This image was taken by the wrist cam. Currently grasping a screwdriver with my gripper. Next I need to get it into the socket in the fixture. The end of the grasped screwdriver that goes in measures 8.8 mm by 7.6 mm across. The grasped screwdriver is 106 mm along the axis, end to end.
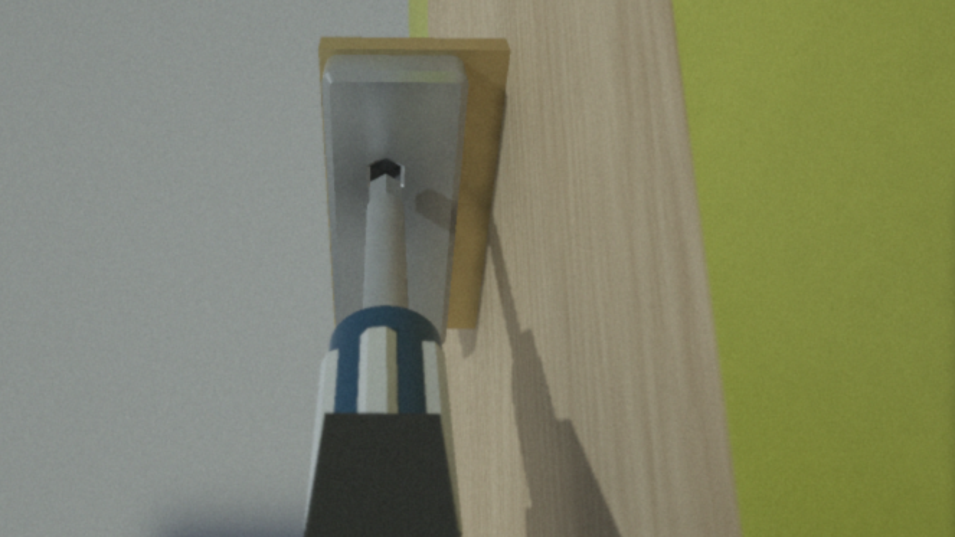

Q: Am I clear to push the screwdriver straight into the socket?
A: Yes. It's lined up and straight, so slide it straight in.
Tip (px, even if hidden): (385, 189)
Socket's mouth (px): (385, 176)
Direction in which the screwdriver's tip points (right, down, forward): [-0.01, -0.67, 0.74]
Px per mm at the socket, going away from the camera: 3.6
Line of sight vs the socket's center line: 27 deg
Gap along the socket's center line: 7.0 mm
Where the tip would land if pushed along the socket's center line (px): (385, 176)
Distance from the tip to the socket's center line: 0.1 mm
